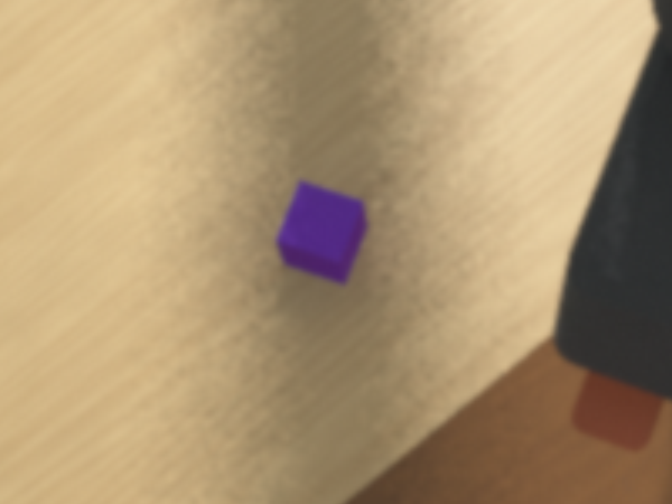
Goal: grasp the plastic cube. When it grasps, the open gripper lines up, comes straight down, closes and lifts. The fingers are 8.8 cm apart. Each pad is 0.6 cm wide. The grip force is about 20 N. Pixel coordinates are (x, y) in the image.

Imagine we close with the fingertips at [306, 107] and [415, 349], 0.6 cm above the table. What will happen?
A finger catches its edge, and pushes it aside.
